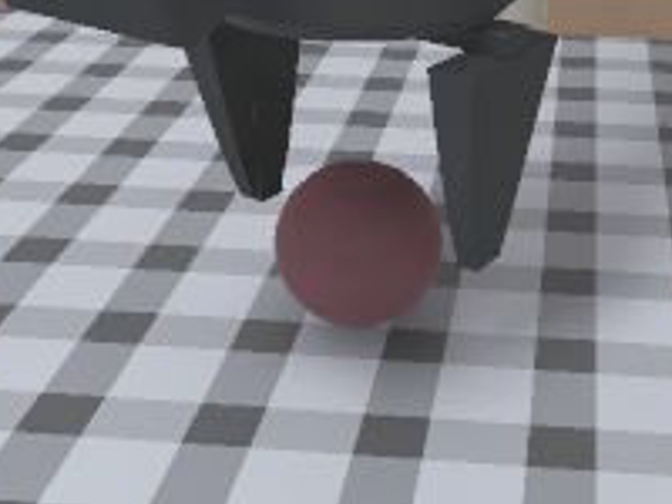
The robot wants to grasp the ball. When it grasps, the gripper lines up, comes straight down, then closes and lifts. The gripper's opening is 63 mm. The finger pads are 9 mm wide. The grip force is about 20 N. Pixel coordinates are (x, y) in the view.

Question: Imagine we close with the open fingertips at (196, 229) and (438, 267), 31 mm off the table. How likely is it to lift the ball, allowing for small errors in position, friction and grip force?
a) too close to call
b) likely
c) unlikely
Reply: c
